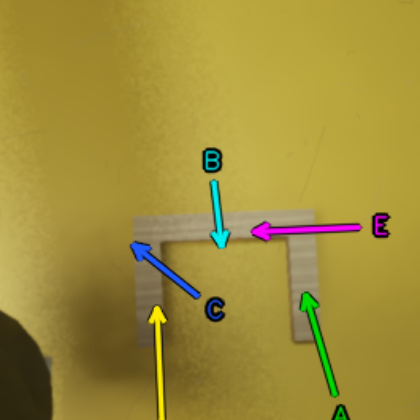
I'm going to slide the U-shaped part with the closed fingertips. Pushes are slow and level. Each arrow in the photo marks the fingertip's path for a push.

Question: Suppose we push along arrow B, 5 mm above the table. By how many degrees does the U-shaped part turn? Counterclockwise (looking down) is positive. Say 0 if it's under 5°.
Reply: 0
